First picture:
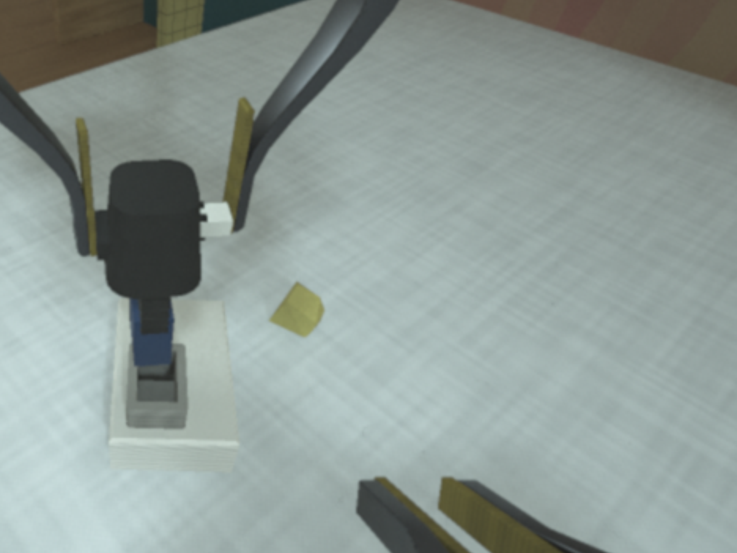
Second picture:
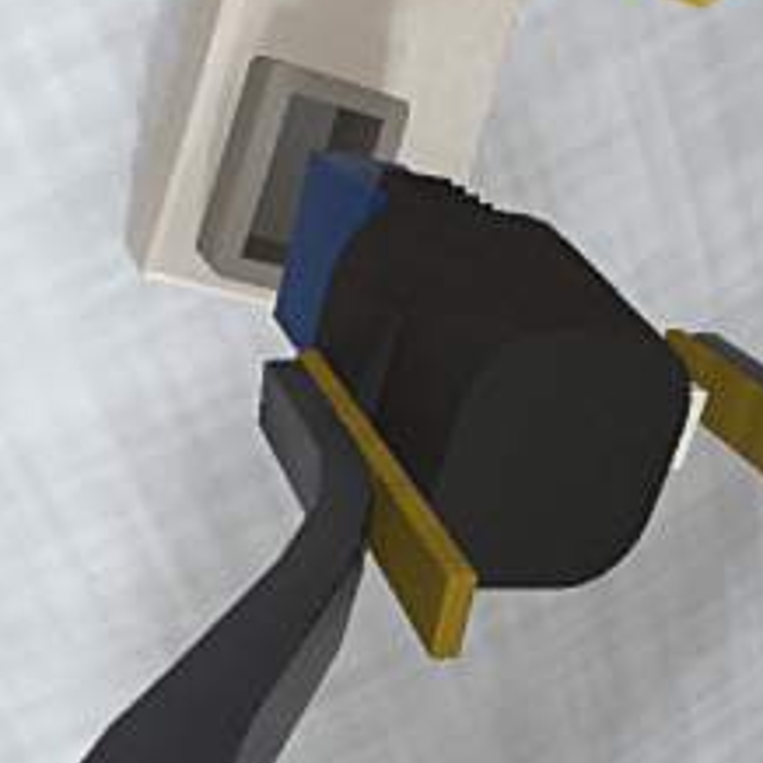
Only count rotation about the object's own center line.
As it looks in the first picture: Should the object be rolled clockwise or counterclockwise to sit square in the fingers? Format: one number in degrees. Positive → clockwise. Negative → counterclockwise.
-8.8
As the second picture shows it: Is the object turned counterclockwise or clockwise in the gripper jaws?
clockwise
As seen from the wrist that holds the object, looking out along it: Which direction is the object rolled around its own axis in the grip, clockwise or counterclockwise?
clockwise
